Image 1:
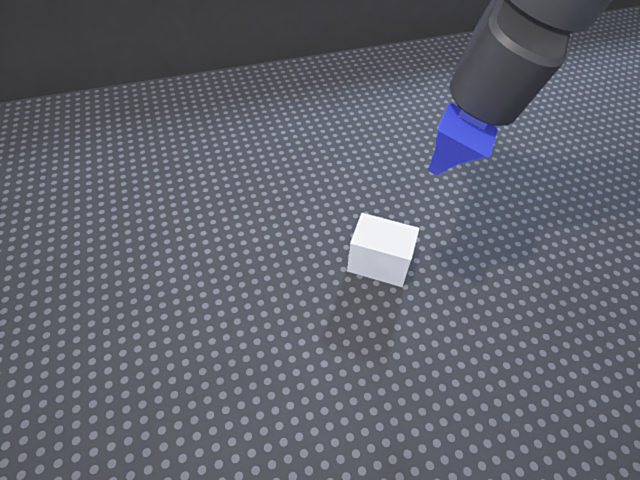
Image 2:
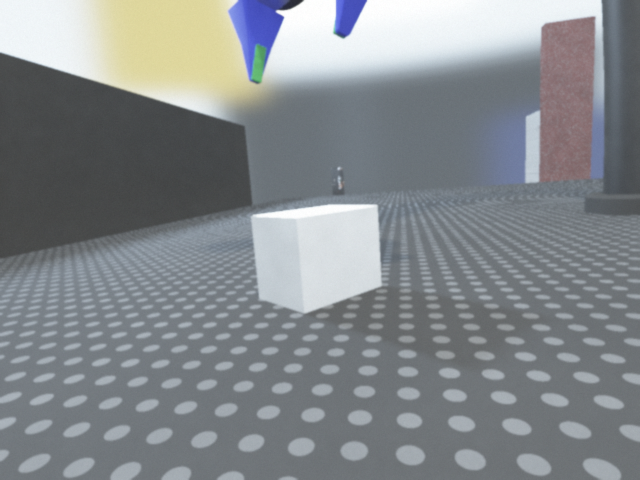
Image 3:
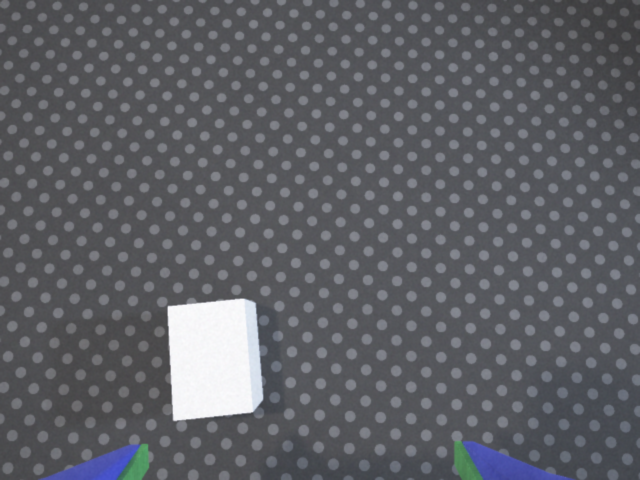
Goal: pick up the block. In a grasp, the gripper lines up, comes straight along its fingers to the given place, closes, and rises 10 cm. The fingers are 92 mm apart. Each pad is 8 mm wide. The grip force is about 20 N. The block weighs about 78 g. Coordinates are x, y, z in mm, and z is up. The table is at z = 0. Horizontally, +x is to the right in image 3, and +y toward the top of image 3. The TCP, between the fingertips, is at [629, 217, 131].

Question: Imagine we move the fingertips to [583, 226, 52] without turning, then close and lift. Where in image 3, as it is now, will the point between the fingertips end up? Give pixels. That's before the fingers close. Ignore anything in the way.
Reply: [207, 390]

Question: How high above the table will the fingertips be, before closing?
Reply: 52 mm

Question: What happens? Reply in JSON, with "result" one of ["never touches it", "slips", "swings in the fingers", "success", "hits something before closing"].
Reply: {"result": "never touches it"}

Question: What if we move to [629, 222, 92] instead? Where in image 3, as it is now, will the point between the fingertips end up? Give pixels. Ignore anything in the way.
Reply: [305, 415]

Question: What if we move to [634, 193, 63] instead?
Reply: [319, 475]

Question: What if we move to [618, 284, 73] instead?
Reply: [282, 260]

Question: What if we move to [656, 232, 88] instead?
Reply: [374, 386]

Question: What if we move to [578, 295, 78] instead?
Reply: [189, 232]

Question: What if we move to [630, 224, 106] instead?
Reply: [308, 416]

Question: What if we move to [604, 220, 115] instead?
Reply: [227, 433]

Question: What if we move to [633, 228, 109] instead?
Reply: [314, 405]
